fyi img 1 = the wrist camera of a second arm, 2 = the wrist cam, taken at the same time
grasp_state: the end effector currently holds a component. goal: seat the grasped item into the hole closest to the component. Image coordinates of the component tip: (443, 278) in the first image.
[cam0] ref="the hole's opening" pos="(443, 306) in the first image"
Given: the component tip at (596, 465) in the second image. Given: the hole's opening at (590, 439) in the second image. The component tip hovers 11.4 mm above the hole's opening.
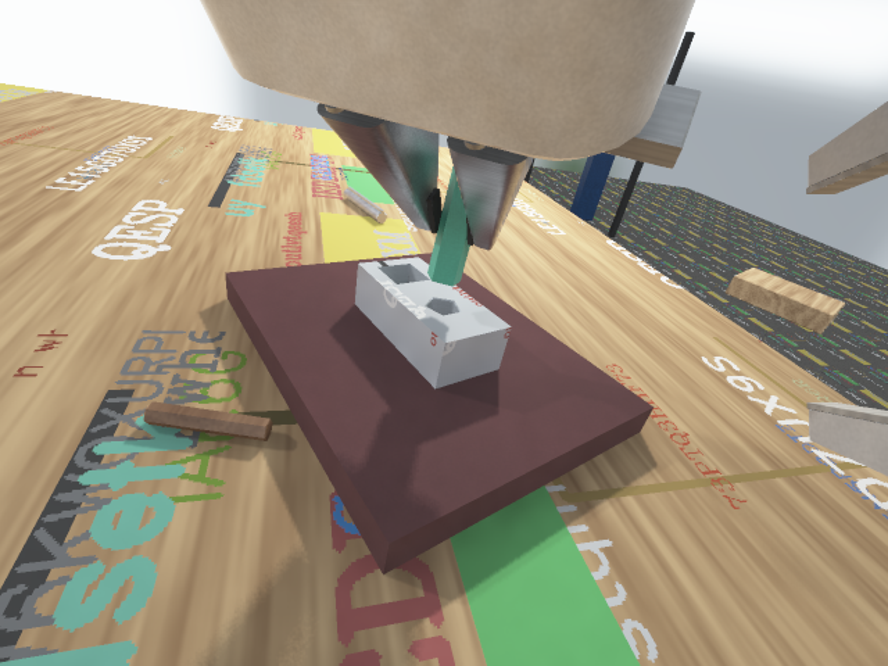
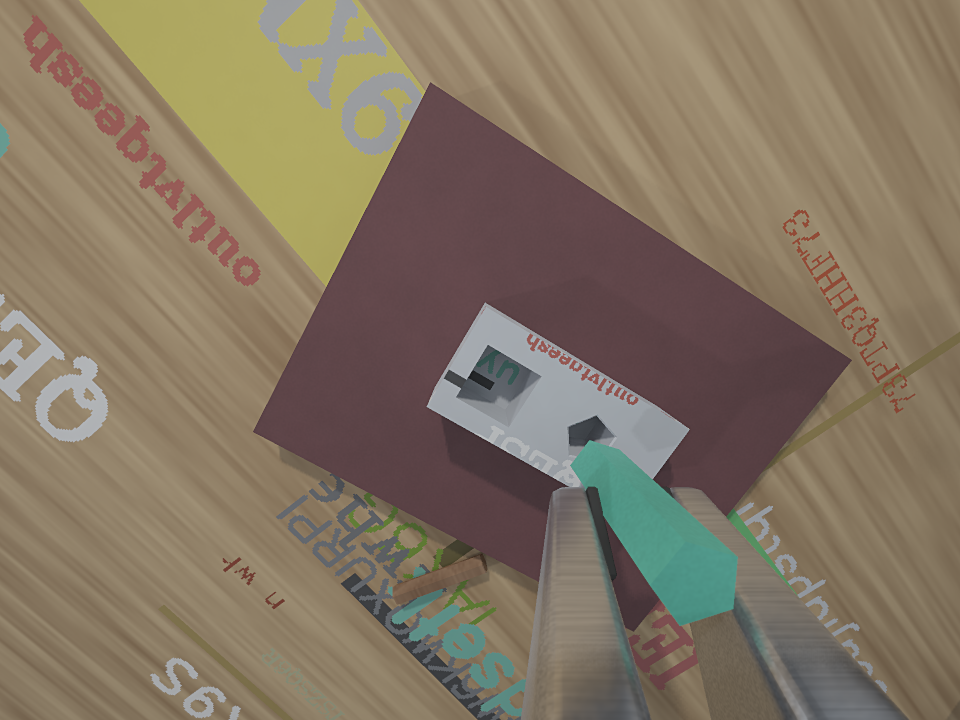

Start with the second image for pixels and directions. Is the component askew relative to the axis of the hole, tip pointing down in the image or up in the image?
down

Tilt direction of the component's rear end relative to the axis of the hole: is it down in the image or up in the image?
up

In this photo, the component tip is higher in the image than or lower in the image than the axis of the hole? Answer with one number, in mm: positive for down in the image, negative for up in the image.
2

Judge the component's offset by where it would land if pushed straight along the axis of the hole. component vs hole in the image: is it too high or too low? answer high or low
low

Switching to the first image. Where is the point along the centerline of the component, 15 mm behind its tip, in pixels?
(453, 239)

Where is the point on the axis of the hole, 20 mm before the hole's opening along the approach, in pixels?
(453, 256)

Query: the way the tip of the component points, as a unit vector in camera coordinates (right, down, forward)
[-0.23, 0.85, 0.46]

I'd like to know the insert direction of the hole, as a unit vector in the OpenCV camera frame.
[-0.17, 0.84, 0.52]

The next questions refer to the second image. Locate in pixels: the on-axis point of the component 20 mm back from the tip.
(632, 506)

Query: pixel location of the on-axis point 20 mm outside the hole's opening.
(615, 476)

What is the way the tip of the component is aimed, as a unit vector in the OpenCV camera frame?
[-0.03, -0.12, 0.99]

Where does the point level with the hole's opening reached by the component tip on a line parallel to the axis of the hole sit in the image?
(584, 445)

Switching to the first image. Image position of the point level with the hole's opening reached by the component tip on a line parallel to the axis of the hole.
(438, 306)

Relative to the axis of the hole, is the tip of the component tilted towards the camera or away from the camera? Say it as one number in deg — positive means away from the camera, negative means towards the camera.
-4

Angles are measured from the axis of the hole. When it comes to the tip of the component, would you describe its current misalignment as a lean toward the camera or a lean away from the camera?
Toward
